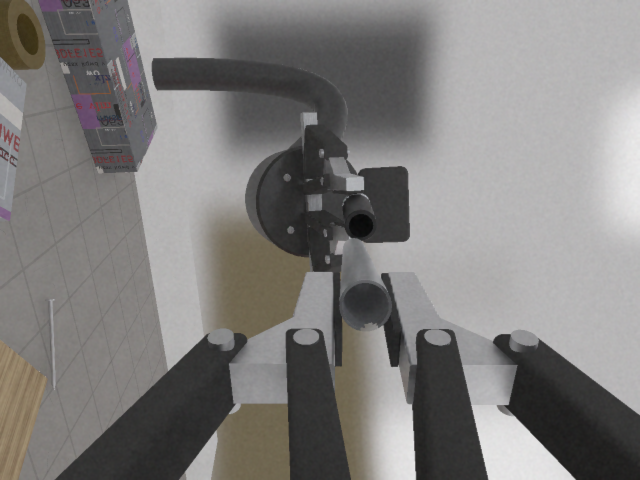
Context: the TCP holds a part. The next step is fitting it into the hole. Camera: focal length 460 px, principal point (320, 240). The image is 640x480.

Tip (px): (353, 249)
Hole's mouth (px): (361, 225)
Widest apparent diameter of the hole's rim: 25 px
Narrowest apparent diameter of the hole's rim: 23 px
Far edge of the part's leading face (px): (355, 259)
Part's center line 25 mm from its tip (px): (355, 255)
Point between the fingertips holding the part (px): (359, 288)
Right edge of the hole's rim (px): (373, 223)
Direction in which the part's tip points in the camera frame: [0.05, -0.07, 1.00]
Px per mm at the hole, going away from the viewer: 2.2
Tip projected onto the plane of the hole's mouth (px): (353, 245)
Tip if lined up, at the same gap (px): (361, 229)
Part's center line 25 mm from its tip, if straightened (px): (357, 270)
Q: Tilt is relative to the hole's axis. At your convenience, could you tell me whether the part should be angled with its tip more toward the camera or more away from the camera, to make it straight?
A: Toward
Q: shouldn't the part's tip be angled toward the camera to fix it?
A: yes
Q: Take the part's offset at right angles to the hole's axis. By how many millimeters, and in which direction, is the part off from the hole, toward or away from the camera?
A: 8.2 mm away from the camera
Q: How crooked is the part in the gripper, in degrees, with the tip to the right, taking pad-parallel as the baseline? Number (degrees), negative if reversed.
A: 2
